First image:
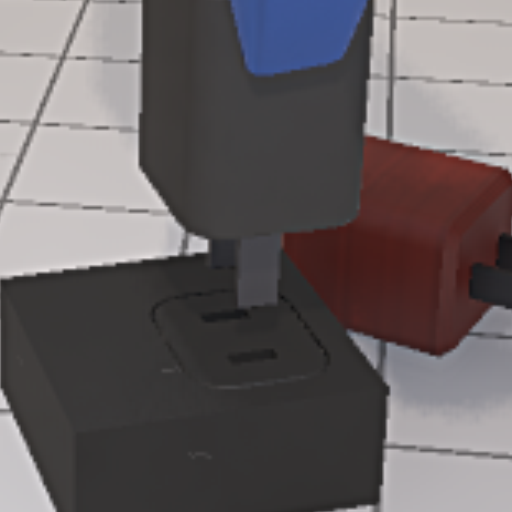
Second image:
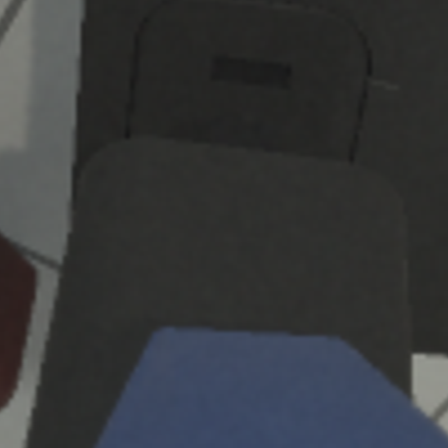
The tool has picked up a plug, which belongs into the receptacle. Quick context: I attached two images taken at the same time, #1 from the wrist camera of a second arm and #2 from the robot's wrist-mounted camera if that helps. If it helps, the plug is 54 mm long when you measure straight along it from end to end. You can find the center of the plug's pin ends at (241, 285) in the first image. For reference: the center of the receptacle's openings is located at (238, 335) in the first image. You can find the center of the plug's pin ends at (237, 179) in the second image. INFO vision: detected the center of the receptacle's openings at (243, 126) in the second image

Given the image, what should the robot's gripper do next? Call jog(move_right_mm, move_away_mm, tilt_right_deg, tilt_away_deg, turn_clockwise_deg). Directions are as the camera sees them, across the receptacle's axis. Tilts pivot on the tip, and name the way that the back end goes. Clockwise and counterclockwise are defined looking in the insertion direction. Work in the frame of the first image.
jog(-0.1, -0.4, -1, 0, 0)
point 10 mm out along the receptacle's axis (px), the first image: (240, 278)
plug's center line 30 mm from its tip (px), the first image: (250, 105)
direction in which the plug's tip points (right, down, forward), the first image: [-0.01, 0.92, 0.39]
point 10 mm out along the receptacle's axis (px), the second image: (239, 186)
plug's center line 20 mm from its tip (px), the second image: (226, 315)
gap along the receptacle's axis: 8.5 mm
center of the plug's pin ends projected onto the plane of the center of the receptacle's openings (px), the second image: (240, 129)
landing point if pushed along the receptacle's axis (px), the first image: (239, 334)
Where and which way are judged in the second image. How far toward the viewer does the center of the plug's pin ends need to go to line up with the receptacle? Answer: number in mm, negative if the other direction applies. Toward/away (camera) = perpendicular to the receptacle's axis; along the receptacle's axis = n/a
0.3
